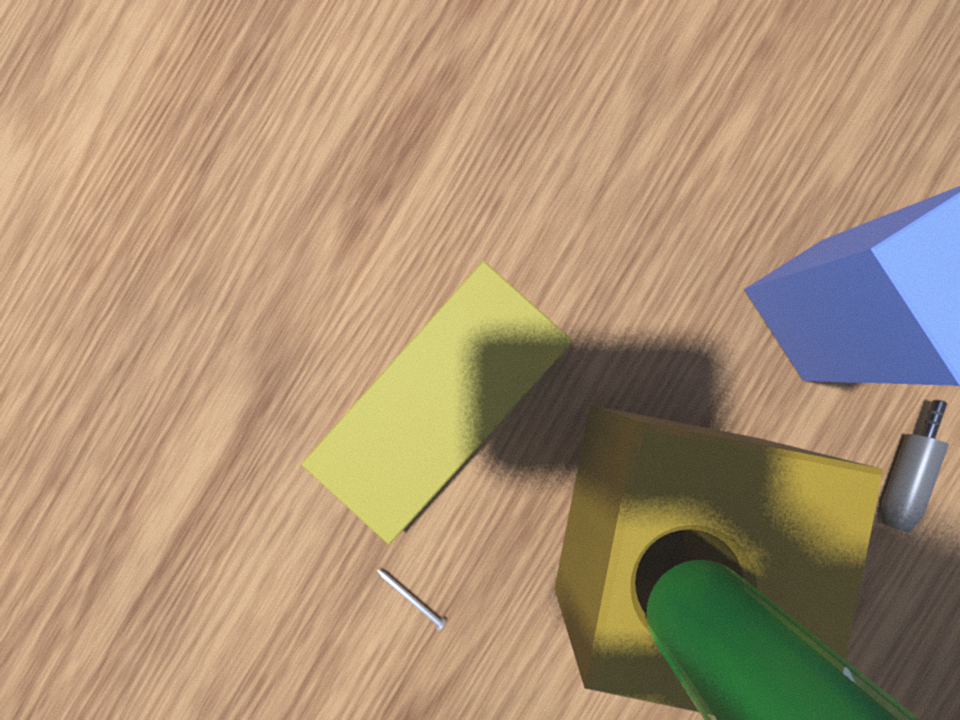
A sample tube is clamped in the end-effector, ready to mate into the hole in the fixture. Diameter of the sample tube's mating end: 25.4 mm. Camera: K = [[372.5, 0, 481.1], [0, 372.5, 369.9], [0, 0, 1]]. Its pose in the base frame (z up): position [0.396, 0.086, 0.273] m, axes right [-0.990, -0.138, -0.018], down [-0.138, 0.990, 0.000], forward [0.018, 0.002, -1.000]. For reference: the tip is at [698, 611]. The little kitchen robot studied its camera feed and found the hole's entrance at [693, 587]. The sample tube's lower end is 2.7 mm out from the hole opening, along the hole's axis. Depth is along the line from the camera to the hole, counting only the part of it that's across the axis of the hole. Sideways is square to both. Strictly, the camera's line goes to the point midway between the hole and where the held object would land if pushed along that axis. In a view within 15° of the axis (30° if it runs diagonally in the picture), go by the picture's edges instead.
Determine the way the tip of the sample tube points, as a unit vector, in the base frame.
[0.02, 0.00, -1.00]
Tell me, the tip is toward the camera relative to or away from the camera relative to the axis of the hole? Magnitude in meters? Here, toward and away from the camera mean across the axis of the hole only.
away, 0.0027 m
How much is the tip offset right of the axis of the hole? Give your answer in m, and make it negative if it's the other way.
-0.0030
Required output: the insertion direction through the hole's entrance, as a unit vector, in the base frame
[0.00, 0.00, -1.00]
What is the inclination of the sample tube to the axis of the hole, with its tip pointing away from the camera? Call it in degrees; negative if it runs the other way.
-0.7
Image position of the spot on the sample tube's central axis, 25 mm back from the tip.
[783, 706]
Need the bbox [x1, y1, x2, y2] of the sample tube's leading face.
[650, 563, 746, 659]
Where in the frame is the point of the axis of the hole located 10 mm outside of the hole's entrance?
[718, 614]
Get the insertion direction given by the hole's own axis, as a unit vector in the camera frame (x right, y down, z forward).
[0.02, 0.00, 1.00]
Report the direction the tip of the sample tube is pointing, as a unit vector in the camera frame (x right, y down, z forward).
[0.00, 0.00, 1.00]
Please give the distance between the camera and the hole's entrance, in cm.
11.7 cm
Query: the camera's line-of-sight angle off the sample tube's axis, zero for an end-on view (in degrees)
41.0°
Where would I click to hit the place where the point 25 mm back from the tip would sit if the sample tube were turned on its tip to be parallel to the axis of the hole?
[781, 706]
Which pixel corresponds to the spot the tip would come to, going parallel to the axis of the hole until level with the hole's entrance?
[692, 604]
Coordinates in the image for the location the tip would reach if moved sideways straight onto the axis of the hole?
[699, 594]
